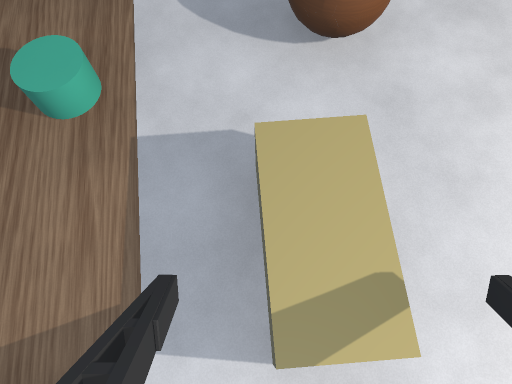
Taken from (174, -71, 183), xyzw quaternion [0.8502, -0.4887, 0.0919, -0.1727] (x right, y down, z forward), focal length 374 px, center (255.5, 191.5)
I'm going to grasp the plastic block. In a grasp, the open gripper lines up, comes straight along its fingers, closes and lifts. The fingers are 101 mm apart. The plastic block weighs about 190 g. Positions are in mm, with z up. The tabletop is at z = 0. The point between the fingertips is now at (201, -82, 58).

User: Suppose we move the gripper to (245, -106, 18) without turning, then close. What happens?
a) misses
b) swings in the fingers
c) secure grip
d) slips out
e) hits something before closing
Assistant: e

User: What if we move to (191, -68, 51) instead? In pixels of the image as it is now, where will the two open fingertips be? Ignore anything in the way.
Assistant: (130, 296) and (426, 297)

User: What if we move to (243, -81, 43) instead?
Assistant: (243, 201) and (496, 201)

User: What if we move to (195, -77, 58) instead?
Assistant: (154, 298) and (466, 298)

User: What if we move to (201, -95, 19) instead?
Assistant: (222, 317) and (466, 317)
